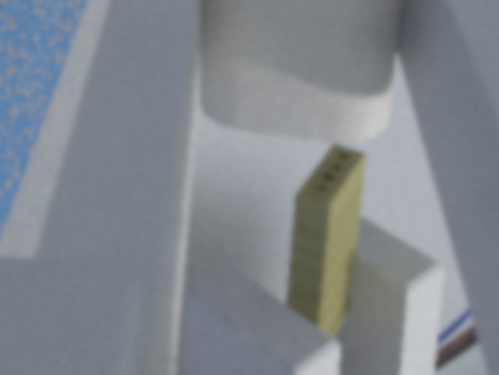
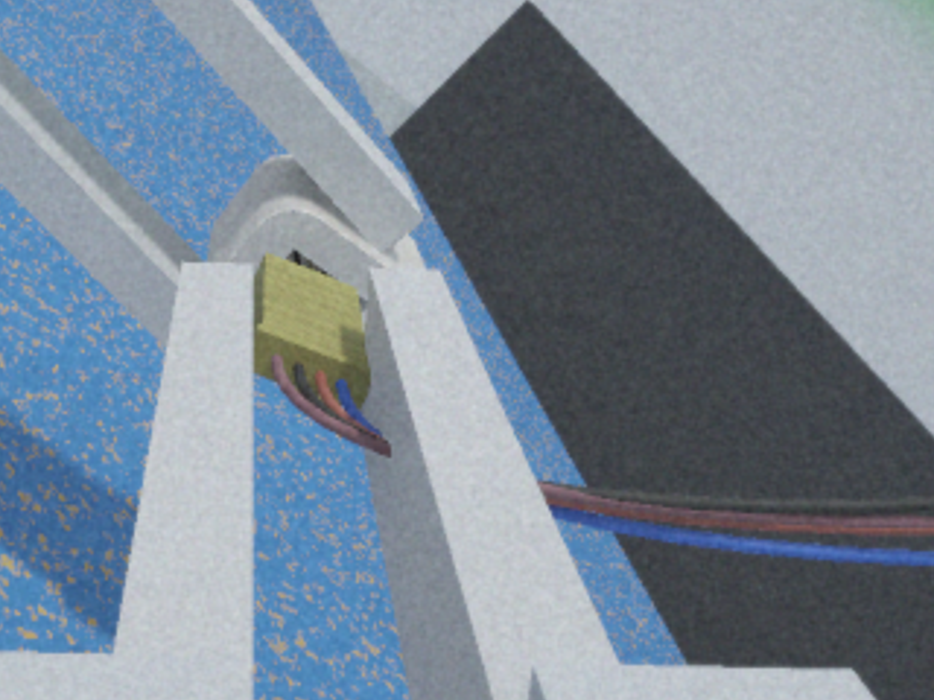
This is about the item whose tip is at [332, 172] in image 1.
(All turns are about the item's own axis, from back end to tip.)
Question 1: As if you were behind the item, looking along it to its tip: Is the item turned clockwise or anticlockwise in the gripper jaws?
clockwise
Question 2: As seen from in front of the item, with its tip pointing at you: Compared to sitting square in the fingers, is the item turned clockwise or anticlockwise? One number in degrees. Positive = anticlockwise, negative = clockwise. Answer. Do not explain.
21
